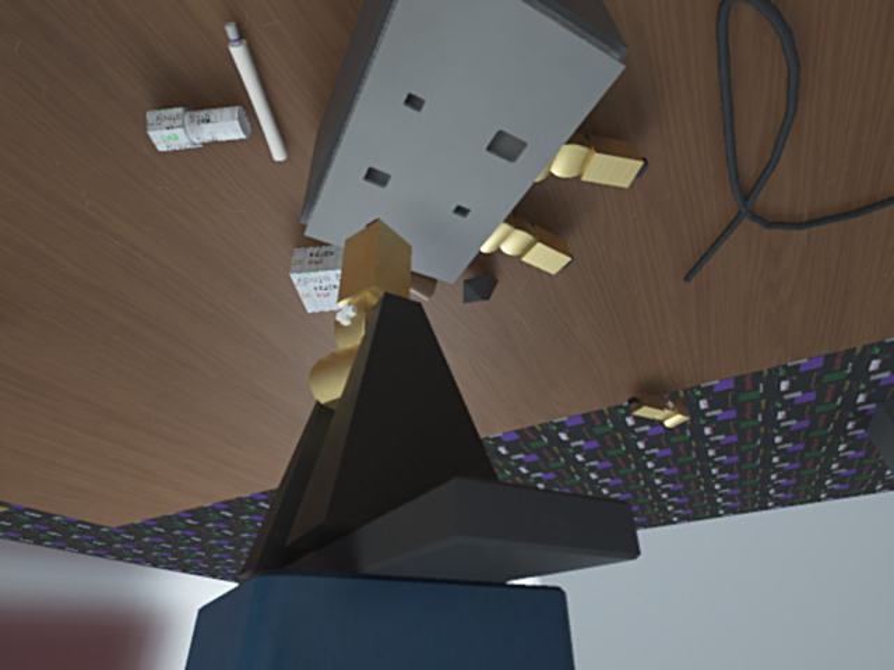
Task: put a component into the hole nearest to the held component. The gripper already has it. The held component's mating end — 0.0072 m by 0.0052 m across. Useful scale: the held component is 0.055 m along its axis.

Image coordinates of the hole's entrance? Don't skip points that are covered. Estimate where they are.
[377, 177]
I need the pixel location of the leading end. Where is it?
[380, 228]
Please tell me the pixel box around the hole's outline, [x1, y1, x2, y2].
[362, 165, 392, 188]
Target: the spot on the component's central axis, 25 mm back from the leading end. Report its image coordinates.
[373, 299]
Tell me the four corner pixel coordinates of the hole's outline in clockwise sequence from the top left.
[369, 165], [392, 175], [385, 188], [362, 179]
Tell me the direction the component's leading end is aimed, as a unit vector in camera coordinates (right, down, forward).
[0.00, -0.85, 0.53]
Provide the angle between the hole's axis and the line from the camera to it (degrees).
37°
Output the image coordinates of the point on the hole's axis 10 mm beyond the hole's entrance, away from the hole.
[376, 198]
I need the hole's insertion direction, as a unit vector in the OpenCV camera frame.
[-0.04, -0.81, 0.58]
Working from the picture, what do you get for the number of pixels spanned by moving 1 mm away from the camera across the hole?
2.7
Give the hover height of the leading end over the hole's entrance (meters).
0.0222 m
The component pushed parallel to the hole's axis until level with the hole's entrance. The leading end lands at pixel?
[382, 179]
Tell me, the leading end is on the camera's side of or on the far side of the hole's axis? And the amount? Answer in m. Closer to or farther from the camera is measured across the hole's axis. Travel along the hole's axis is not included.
Far side, 0.0005 m
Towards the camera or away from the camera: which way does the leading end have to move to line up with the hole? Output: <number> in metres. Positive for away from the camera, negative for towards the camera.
-0.0005
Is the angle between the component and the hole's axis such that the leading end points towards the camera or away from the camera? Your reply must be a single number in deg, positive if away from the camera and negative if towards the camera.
-4
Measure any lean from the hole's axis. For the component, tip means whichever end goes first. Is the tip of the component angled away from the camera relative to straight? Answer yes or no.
no
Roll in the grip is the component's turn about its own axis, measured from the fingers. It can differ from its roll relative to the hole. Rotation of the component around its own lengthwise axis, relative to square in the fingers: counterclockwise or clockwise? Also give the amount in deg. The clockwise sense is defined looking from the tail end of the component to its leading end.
Clockwise, 25°
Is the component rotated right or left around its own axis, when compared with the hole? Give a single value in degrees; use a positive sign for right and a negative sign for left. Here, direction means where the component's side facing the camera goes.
+25
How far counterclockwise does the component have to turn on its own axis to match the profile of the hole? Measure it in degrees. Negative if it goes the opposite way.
+25
